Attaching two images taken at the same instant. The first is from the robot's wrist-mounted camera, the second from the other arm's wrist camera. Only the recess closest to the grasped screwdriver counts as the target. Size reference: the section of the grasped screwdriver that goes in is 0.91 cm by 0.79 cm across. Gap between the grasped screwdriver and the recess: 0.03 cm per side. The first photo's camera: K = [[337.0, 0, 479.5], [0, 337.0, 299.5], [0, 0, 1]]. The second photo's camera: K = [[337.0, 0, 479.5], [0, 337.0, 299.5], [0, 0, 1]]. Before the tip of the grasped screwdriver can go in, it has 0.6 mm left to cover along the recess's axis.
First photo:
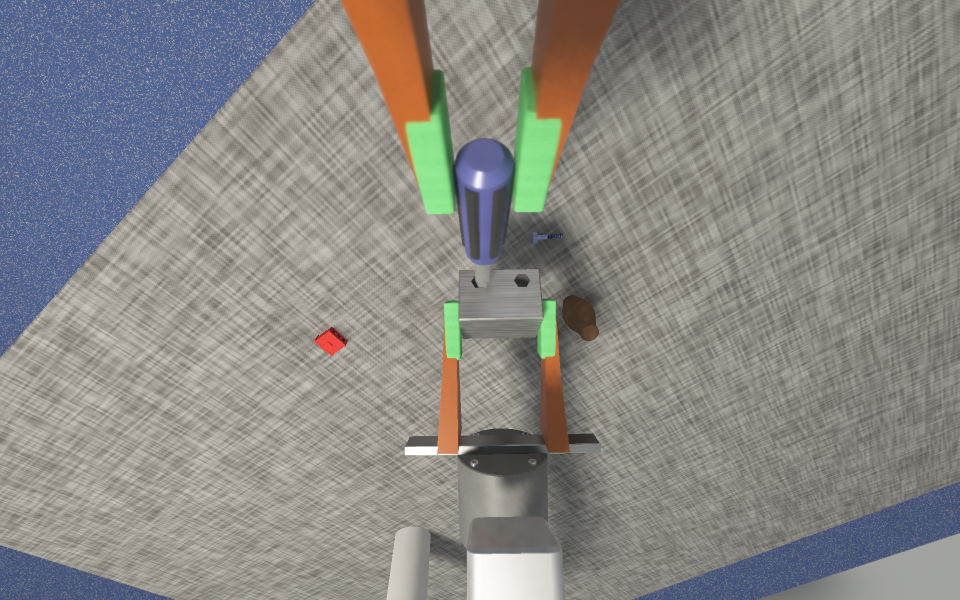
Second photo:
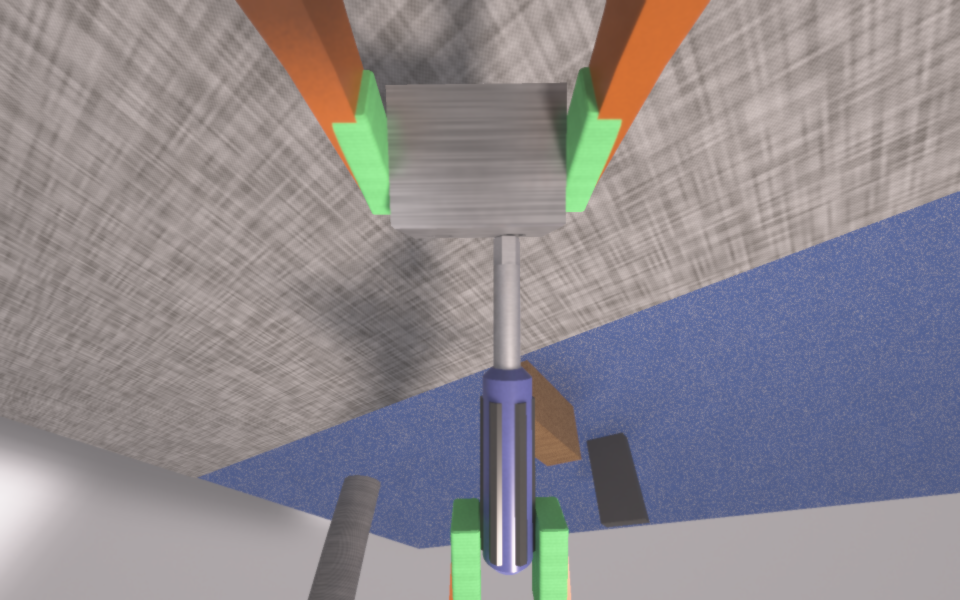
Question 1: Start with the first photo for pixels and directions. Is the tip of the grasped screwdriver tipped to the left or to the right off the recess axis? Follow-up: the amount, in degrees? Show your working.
Tip at [483, 281]
50 mm back along its center line: [483, 245]
If it were straight, that would be at [481, 232]
The difference has a component of 1.3 px to the right
At about 2.25 px/mm, that's 1.3 / 2.25 = 0.6 mm
Its tail end leans asin(0.6 / 50) = 1° that way, so its tip points to the left
Answer: 1° left
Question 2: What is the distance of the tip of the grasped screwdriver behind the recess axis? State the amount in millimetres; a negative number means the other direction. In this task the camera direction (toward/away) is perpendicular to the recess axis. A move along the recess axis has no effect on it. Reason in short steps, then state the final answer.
The first photo: tip at [483, 281], recess at [479, 281]
The second photo: tip at [506, 237], recess at [513, 235]
Let g be the gap along the axis, d the offset away from the first photo's camera, and s the offset to the right in the first photo
s ≈ 2.2 mm
In the first photo it looks -0.2 mm out along the axis: 0.44 g + 0.9 d - 0.01 s = -0.2
In the second photo it looks 0.6 mm out along the axis: 1.0 g + 0.1 d - 0.01 s = 0.6
Solving: g = 0.7 mm, d = -0.5 mm
Answer: -0.5
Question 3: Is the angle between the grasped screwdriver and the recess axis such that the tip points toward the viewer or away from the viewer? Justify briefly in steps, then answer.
If it were straight, the grasped screwdriver would be seen about 26° from end-on
It's seen about 18° from end-on
Its tail end leans 26 - 18 = 8° toward the viewer, so its tip points away from the viewer
Answer: Away
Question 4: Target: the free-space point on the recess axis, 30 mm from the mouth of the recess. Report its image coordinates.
[477, 255]
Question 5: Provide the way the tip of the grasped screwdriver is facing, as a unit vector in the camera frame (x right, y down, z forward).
[0.01, 0.26, 0.96]
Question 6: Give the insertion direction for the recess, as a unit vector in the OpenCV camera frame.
[0.02, 0.39, 0.92]
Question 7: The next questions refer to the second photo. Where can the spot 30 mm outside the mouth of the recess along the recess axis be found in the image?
[513, 321]
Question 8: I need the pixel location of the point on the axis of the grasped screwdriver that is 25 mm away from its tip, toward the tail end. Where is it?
[506, 309]
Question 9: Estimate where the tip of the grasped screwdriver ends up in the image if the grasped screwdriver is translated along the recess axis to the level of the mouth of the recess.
[506, 235]
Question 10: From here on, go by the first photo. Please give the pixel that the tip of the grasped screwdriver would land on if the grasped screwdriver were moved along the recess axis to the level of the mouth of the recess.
[483, 281]
